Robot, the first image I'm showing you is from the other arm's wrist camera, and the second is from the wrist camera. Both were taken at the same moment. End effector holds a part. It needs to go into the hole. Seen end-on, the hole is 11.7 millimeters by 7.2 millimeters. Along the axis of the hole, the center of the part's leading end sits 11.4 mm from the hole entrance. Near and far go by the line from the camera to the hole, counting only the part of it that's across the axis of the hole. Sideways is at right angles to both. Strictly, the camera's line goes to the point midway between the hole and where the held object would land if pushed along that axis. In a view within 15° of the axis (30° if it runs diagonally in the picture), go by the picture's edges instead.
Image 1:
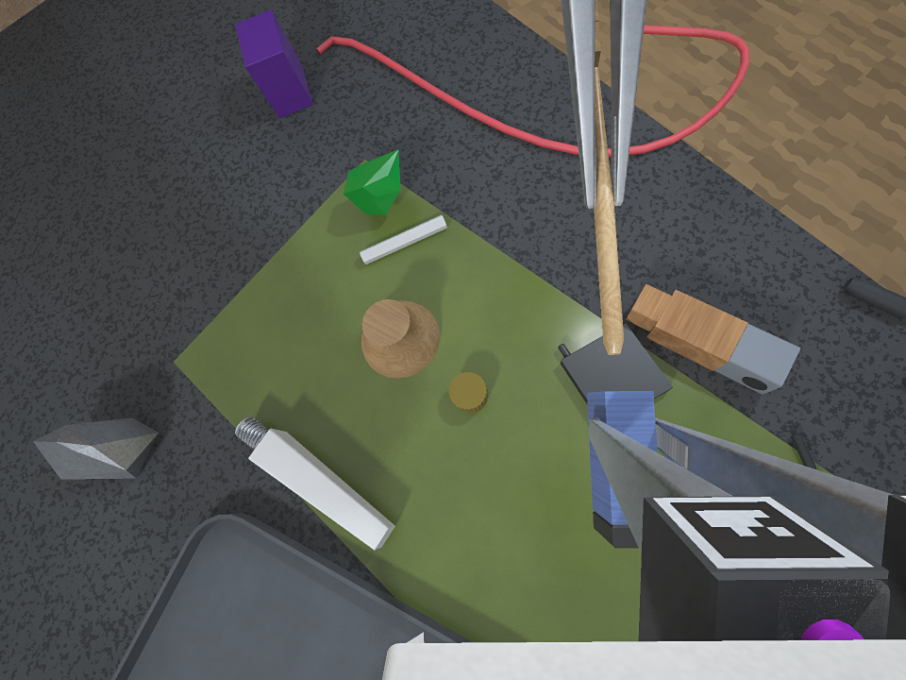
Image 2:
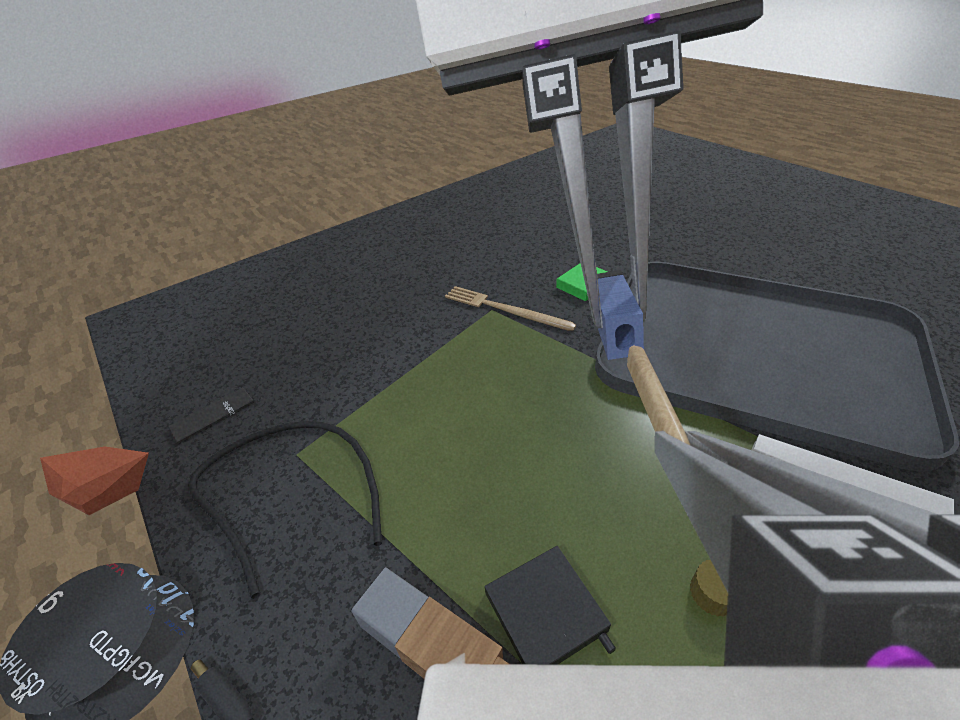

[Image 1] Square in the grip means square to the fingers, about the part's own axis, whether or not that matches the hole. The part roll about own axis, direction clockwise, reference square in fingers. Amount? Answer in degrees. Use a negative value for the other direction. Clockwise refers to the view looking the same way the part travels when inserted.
0
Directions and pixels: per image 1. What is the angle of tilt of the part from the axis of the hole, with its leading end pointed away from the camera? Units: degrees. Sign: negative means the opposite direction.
1
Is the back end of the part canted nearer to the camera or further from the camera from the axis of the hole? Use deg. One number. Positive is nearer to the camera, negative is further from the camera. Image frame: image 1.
1
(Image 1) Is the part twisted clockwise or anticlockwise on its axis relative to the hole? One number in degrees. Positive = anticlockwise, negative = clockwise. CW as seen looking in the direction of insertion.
-9
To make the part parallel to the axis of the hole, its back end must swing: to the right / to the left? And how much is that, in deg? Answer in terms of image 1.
1 degree right
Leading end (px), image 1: (614, 354)
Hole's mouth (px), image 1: (617, 391)
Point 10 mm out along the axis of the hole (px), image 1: (616, 358)
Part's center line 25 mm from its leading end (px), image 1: (608, 274)
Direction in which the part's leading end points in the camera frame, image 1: [0.03, 0.99, -0.12]
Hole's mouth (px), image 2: (624, 337)
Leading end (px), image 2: (632, 352)
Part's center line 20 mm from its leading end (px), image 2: (647, 384)
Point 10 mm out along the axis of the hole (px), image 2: (630, 351)
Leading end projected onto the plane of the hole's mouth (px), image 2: (626, 336)
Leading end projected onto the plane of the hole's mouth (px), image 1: (616, 391)
